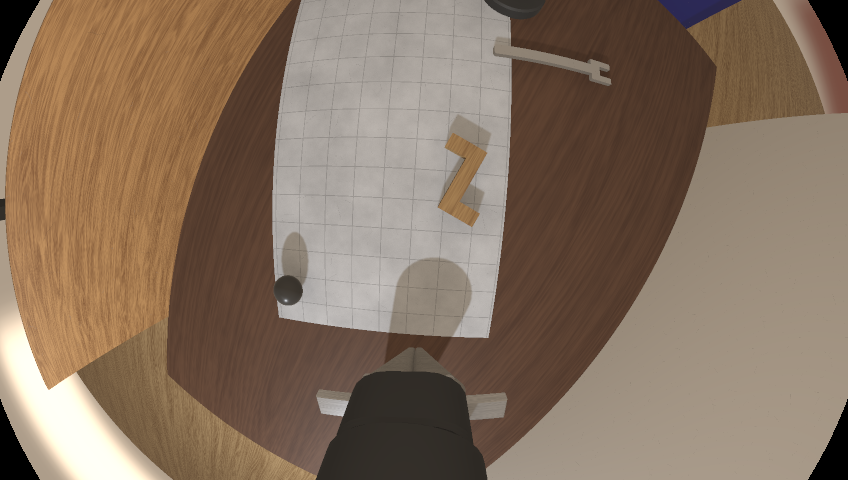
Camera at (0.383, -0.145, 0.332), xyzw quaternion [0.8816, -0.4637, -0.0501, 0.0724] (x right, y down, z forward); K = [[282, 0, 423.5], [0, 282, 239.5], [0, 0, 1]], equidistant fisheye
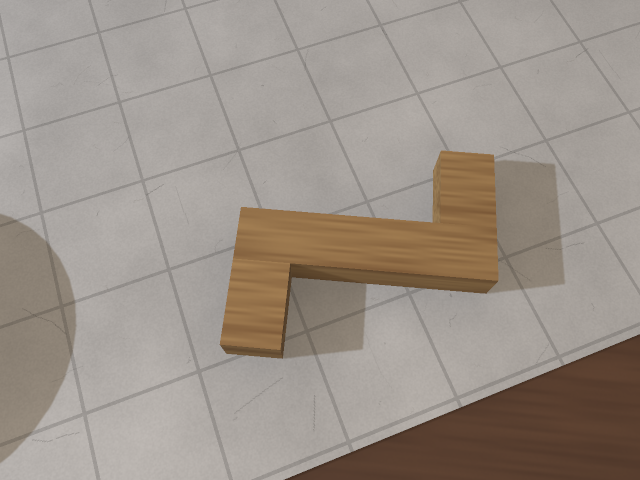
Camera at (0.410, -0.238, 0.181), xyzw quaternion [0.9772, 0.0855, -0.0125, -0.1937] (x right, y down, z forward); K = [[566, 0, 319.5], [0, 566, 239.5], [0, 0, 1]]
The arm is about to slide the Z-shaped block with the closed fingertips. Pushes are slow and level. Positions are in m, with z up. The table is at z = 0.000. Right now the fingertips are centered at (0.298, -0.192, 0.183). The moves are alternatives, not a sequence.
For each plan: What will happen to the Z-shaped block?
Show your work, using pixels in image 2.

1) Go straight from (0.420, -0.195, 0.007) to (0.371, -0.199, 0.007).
Center of mass: (364, 250)
Path: (373, 331) to (215, 318)
Looking along the push, its line passes 0.027 m left of the center of mass.
Pushing on the left turns it clockwise.
Answer: It slides, and turns clockwise by about 15° (seen from above).

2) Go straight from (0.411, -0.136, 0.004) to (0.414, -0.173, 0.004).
Center of mass: (364, 250)
Path: (369, 168) to (363, 266)
The line of the push goes through the center of mass.
That leaves almost no lever to turn it.
Answer: It slides along with almost no turn.

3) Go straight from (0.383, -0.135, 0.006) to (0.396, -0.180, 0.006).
Center of mass: (364, 250)
Path: (291, 152) to (304, 275)
Looking along the push, its line passes 0.021 m right of the center of mass.
Pushing on the right turns it counterclockwise.
Answer: It slides, and turns counterclockwise by about 30° (seen from above).
